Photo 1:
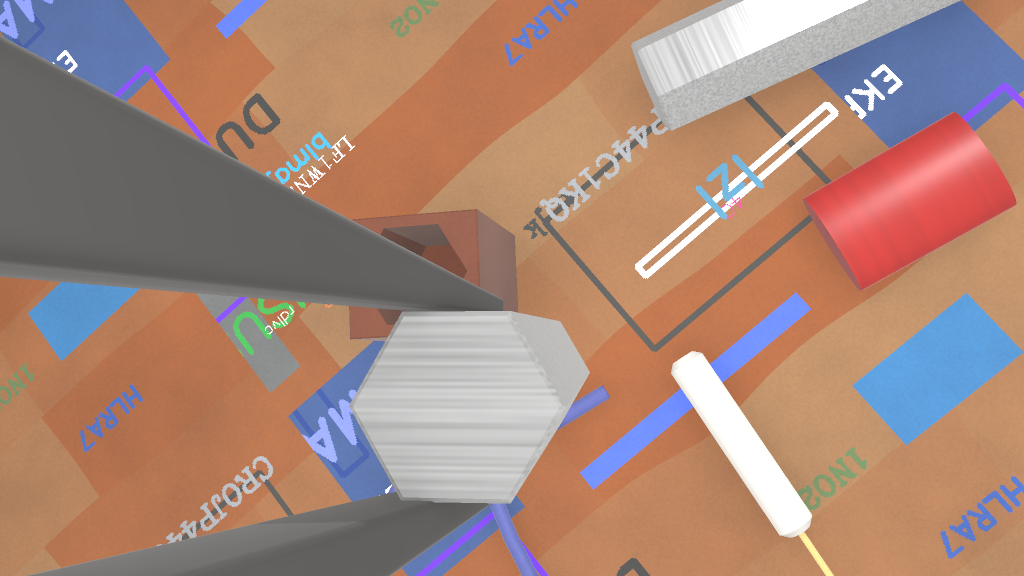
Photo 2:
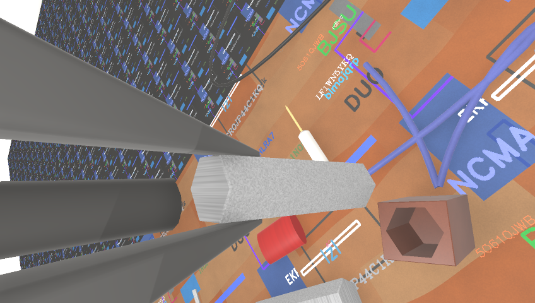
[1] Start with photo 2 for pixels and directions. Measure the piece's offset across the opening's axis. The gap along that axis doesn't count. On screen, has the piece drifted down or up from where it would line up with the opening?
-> Up

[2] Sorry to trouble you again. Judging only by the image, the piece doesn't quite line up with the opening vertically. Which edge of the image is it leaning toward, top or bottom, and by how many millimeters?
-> Top, 31.2 mm

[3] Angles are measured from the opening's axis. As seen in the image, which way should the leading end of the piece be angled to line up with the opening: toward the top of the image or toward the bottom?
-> top

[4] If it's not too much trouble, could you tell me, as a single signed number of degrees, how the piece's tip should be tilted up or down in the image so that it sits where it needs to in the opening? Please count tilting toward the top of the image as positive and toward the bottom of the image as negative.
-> +2.7°

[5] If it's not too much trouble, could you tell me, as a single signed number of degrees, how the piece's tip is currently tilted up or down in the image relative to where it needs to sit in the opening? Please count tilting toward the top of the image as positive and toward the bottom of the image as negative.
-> -2.7°

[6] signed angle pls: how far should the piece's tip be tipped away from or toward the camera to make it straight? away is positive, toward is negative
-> +4.2°

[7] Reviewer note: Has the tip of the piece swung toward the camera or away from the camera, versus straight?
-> The tip has swung 4.2° toward the camera.

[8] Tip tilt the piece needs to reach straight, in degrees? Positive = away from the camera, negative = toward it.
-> +4.2°

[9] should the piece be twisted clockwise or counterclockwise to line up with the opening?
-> counterclockwise

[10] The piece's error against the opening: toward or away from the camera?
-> Away

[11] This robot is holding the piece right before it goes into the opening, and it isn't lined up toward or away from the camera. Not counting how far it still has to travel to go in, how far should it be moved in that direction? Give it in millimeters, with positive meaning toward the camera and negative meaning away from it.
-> +24.5 mm

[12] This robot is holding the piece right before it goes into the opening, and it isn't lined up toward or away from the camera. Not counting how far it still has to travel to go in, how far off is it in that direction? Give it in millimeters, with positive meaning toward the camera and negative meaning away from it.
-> -24.5 mm
